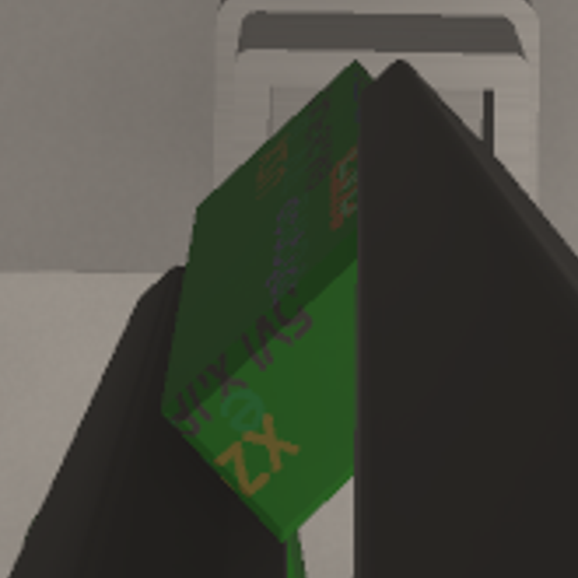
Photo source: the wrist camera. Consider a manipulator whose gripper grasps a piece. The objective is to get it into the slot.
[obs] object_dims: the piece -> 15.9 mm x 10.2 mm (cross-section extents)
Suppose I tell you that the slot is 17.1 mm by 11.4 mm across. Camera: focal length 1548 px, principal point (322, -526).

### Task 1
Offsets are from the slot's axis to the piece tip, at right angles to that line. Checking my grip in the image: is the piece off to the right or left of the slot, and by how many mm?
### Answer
Left, 4 mm
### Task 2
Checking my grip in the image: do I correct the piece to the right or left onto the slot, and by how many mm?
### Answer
Right, 4 mm
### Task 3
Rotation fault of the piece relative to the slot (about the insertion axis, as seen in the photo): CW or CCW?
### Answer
CCW
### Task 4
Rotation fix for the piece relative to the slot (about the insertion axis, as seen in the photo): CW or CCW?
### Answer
CW
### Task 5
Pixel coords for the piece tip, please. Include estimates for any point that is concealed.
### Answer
(323, 178)
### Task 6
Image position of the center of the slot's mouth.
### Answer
(380, 162)
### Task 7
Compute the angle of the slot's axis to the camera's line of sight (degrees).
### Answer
23°
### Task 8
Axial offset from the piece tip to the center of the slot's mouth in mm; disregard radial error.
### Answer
4 mm
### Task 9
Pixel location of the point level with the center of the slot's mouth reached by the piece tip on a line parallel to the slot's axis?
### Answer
(323, 157)
